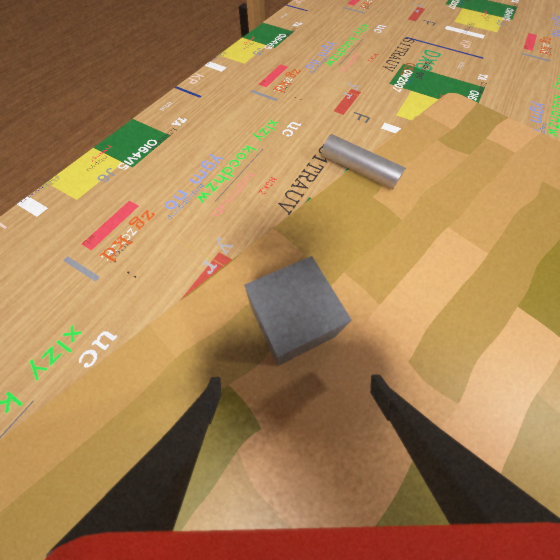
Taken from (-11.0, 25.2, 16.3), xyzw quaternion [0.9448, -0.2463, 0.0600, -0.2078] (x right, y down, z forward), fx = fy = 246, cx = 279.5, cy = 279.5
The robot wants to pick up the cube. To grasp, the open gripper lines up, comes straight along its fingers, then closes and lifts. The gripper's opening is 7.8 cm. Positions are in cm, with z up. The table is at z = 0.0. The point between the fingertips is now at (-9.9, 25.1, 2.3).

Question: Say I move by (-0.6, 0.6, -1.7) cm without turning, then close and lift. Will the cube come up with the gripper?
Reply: No.

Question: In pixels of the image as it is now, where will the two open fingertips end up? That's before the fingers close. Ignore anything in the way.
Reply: (213, 382) and (346, 380)
